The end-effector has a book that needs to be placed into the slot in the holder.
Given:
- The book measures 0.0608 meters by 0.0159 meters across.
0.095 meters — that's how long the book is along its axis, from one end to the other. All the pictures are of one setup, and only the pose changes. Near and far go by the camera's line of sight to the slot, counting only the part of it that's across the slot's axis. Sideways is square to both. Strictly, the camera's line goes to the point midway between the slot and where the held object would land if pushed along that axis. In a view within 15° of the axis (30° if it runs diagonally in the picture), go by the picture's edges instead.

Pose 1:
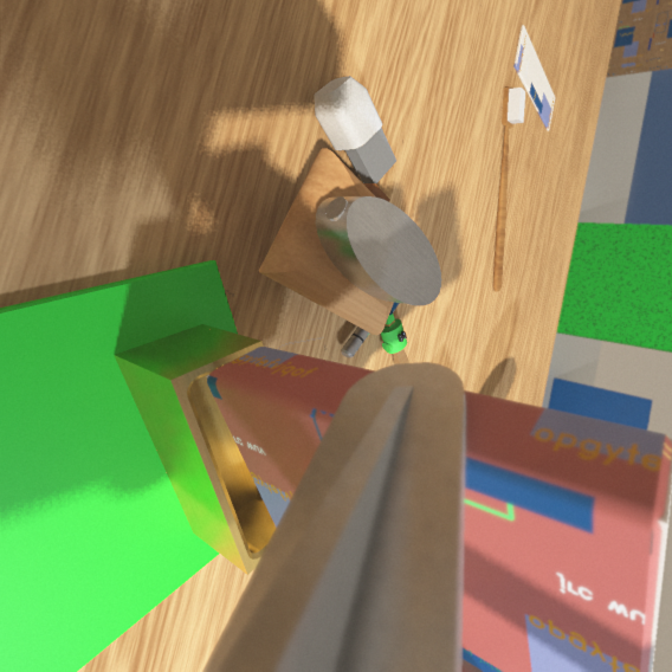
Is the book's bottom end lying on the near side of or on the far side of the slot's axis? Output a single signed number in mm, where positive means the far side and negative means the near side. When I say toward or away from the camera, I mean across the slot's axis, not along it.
-5.5
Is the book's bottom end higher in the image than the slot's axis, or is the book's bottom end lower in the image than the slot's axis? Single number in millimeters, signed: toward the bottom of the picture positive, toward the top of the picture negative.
-4.1
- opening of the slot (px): (254, 461)
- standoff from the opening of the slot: 11.3 mm

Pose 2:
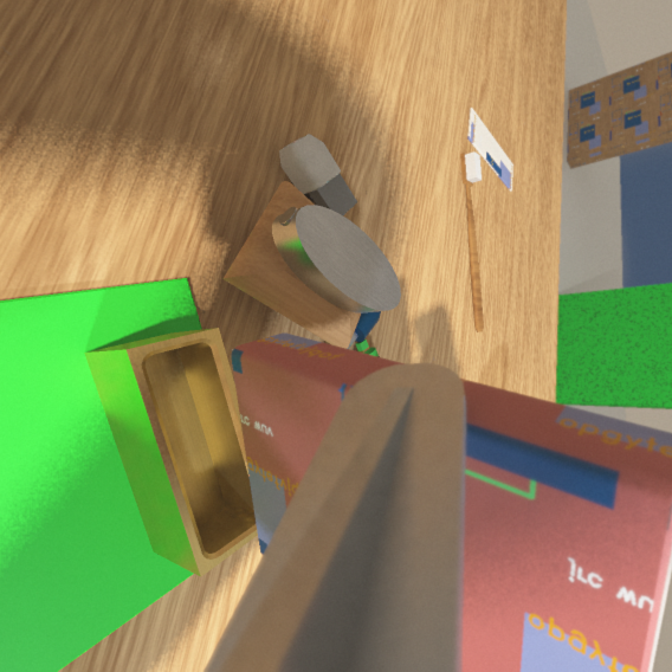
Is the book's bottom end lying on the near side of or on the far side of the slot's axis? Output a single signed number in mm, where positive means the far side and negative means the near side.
1.6
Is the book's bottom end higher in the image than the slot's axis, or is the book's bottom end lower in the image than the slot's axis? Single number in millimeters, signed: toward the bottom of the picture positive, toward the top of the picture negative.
-3.5
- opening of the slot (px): (210, 447)
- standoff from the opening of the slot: 26.8 mm
